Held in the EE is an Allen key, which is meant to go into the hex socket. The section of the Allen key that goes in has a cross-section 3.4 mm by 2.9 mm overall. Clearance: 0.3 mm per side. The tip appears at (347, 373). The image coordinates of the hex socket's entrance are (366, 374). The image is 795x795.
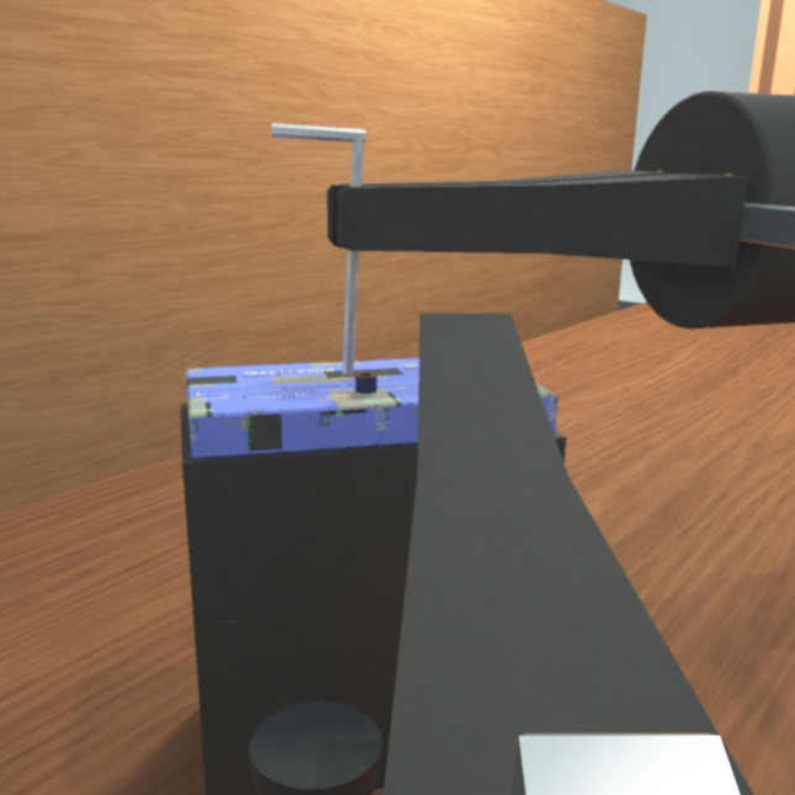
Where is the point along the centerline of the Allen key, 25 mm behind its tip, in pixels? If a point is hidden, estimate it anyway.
(351, 288)
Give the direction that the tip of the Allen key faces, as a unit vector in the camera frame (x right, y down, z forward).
[-0.07, 0.94, 0.33]
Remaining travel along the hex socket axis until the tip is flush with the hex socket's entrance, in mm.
1.8 mm
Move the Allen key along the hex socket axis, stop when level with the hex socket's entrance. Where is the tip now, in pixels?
(347, 379)
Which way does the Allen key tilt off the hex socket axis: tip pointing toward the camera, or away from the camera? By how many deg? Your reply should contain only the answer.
1 degree away
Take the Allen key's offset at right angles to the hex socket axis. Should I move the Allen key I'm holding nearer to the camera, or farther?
I should move it farther.
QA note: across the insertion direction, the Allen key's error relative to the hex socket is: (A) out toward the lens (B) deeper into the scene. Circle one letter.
A
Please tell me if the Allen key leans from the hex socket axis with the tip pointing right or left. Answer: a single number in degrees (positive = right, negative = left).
-3
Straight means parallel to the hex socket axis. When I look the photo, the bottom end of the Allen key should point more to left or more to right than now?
right
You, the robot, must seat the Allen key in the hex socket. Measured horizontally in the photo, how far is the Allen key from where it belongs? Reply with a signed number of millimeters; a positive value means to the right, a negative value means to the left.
-5.4 mm
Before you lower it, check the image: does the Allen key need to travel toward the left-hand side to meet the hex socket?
No
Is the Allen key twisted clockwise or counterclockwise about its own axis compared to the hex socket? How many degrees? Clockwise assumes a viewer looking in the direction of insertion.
Unclear from this view: somewhere between 33 degrees clockwise and 17 degrees counterclockwise. A closer look or another angle would help.
